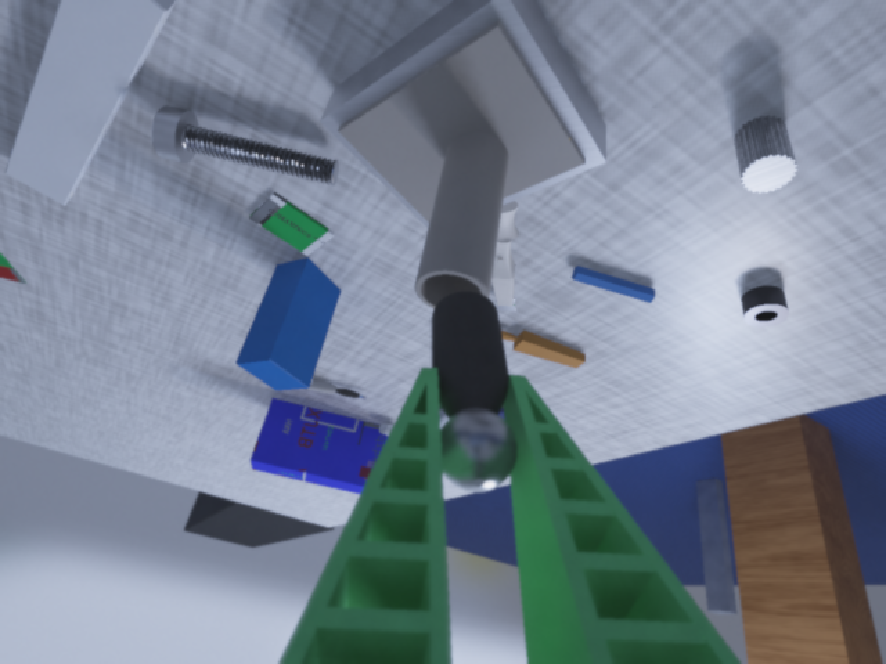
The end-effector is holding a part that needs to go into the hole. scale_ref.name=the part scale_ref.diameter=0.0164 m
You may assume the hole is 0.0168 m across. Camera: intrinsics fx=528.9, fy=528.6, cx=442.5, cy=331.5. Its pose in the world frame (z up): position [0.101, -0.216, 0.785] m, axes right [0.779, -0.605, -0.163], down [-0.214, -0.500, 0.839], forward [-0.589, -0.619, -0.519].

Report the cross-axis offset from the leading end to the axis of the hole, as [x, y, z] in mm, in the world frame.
[-8.8, -2.9, 0.0]
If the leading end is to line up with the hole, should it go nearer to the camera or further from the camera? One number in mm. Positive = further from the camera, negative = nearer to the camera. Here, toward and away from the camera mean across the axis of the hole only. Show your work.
Leading end at [464, 318], hole at [451, 293]
Gap along the axis ≈ 12.3 mm
Pushed straight in, it lands at [471, 278]
Its miss has a component of 18.5 px nearer to the camera
Scale that way ≈ 2.28 px/mm
Offset = 18.5 / 2.28 = 8.1 mm
Final answer: +8.1
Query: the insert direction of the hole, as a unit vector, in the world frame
[0.00, 0.00, -1.00]
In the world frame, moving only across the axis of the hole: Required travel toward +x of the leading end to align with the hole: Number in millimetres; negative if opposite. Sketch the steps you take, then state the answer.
Move to the right ≈ -4.5 mm, along [0.74, -0.67, 0.00]
Move further from the camera ≈ 8.1 mm, along [-0.67, -0.74, 0.00]
x: -4.5 × 0.74 + 8.1 × -0.67 = -8.8 mm
Final answer: -8.8
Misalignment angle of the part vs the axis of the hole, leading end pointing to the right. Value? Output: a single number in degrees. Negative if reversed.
-8
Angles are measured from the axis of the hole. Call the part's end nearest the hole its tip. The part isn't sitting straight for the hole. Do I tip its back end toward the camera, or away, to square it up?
Away
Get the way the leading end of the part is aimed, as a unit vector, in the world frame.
[-0.36, -0.19, -0.91]
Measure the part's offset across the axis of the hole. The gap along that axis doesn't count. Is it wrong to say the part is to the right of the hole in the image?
No
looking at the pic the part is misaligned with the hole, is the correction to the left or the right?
to the left
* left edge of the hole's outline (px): [420, 288]
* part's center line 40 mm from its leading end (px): [475, 444]
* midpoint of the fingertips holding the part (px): [471, 385]
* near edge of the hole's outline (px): [454, 274]
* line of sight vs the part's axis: 35 degrees
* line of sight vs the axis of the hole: 55 degrees
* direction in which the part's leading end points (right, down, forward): [-0.02, -0.59, 0.81]
